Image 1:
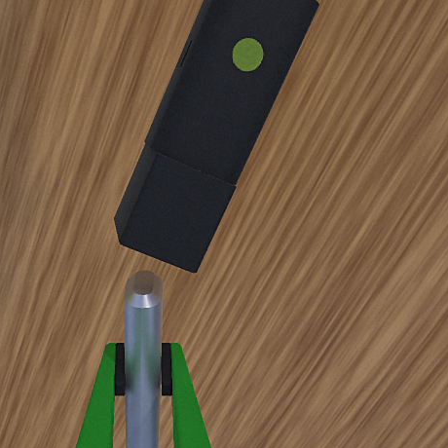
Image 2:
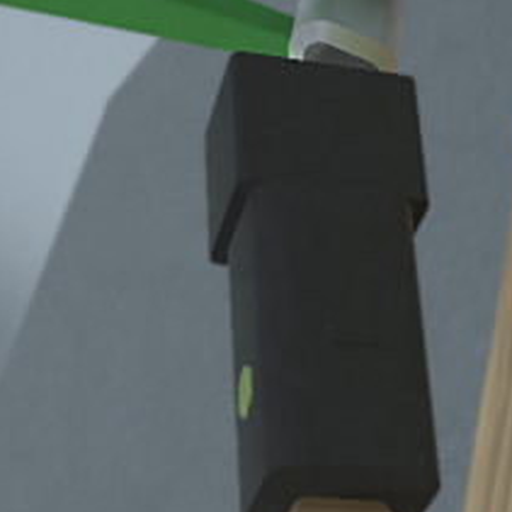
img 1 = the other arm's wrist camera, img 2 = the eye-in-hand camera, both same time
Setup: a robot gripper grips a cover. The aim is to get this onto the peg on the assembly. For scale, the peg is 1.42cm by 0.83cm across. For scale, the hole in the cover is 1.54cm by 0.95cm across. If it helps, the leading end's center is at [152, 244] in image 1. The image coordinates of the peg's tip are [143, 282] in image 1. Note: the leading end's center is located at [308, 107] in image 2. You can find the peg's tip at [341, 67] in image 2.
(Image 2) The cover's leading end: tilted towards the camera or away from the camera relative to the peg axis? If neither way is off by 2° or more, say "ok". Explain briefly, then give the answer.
Leading end at [308, 107]
50 mm back along its center line: [337, 477]
If it were straight, that would be at [266, 318]
The difference has a component of 175.1 px away from the camera
At about 8.32 px/mm, that's 175.1 / 8.32 = 21.0 mm
Its rear end leans asin(21.0 / 50) = 25° that way, so its leading end points towards the camera
Final answer: Towards

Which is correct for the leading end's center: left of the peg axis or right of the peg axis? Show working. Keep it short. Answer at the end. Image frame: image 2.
Leading end at [308, 107], peg at [341, 67]
Gap along the axis ≈ 11.0 mm
Pushed straight on, it lands at [315, 72]
Its miss has a component of 25.5 px left
Scale that way ≈ 8.0 px/mm
Offset = 25.5 / 8.0 = 3.2 mm
Final answer: Left

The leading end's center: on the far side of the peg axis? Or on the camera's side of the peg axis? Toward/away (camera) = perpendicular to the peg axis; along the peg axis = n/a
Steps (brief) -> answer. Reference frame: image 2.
Image 2: leading end at [308, 107], peg at [341, 67]
Image 1: leading end at [152, 244], peg at [143, 282]
Let g be the gap along the axis, d the offset away from image 2's camera, and s the offset to the right in image 2
s ≈ -3.2 mm
In image 2 it looks 5.3 mm out along the axis: 0.38 g + 0.93 d + 0.02 s = 5.3
In image 1 it looks 7.7 mm out along the axis: 0.85 g + 0.07 d + 0.53 s = 7.7
Solving: g = 10.9 mm, d = 1.3 mm
Final answer: Far side

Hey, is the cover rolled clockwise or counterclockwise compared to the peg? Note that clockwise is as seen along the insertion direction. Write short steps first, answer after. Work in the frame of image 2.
Across its leading end, its midline runs from [216, 95] to [396, 119]
Matched to the peg, that would run from [219, 88] to [393, 126]
So it's rolled about 6° counterclockwise
Final answer: Counterclockwise

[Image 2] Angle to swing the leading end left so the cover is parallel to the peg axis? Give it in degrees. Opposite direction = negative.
-12

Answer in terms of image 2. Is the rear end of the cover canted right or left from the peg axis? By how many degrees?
Right, 12°
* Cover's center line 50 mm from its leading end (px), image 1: [257, 5]
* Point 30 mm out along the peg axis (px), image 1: [144, 152]
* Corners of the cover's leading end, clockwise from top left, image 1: [112, 218], [180, 245], [197, 275], [118, 244]
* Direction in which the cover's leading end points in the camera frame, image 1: [-0.39, 0.88, 0.25]
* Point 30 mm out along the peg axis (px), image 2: [324, 171]
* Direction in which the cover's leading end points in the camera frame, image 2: [-0.09, -0.88, 0.46]
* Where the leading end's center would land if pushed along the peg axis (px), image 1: [151, 289]
